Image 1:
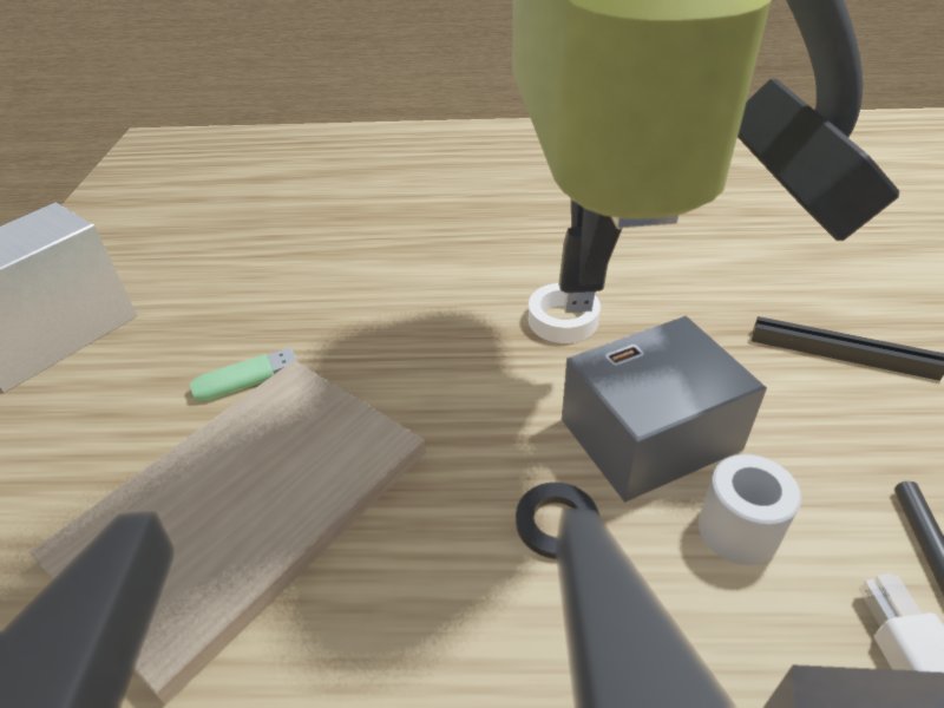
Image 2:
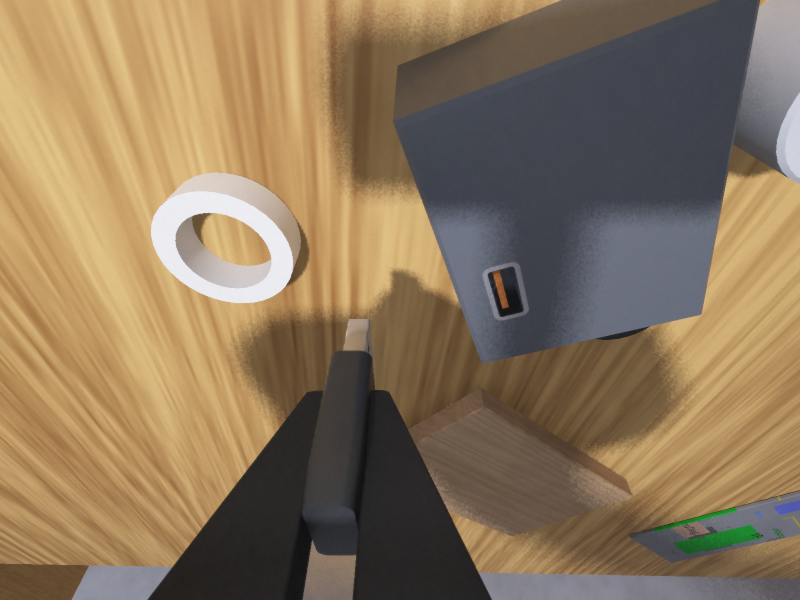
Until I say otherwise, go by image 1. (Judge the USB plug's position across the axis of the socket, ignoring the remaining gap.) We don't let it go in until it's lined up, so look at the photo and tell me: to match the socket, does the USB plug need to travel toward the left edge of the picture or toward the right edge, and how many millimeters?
Toward the right edge, 21.4 mm
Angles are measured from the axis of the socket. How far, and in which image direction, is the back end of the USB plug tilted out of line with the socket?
2° to the right
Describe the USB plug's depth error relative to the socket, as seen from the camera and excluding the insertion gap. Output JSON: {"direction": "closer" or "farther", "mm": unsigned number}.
{"direction": "farther", "mm": 24.7}
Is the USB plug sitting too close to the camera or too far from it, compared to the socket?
Too far
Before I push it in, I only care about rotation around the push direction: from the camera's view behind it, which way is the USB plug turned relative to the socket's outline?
Clockwise
